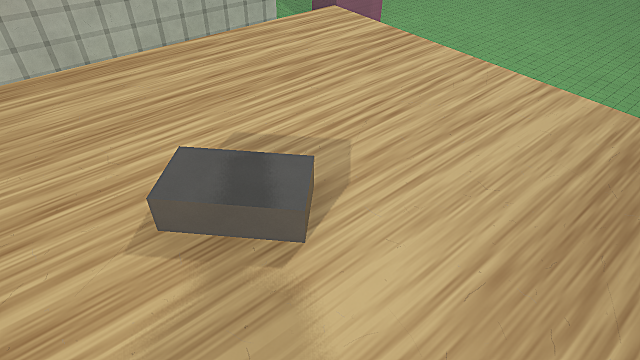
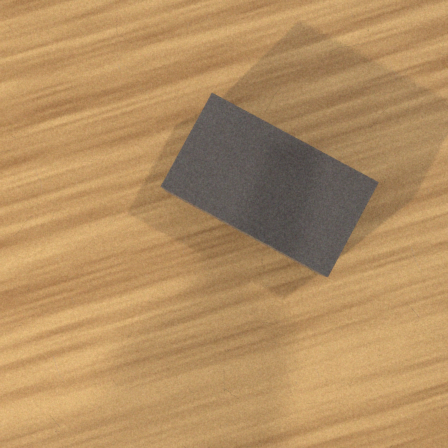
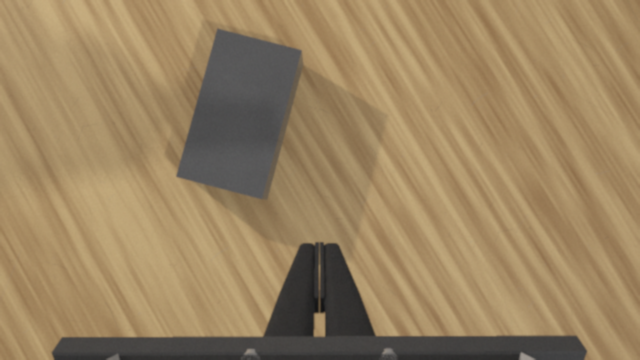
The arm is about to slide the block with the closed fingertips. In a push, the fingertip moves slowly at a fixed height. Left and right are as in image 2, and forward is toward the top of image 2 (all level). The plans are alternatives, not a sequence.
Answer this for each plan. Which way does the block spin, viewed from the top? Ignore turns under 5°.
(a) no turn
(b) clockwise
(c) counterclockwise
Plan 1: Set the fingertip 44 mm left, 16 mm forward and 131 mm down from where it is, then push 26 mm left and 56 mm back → b
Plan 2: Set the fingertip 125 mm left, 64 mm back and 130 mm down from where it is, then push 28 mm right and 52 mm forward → b
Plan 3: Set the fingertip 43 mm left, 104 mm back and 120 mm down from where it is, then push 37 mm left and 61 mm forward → a
